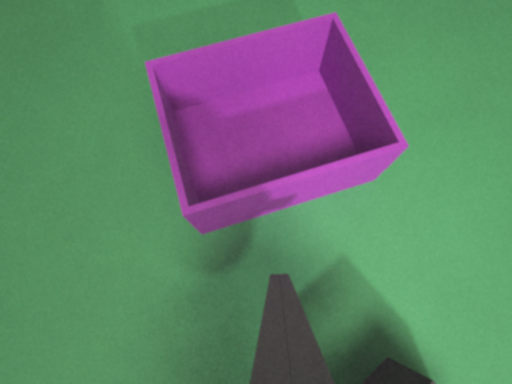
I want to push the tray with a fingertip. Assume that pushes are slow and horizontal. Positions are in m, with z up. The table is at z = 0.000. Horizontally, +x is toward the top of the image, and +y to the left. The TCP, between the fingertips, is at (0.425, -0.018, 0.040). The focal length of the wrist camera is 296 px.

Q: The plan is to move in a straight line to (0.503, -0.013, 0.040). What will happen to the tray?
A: It slides along with almost no turn.

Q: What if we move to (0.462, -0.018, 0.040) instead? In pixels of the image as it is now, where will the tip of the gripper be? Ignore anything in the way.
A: (277, 209)

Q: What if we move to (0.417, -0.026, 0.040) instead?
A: (295, 291)

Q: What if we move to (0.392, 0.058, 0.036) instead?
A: (132, 343)
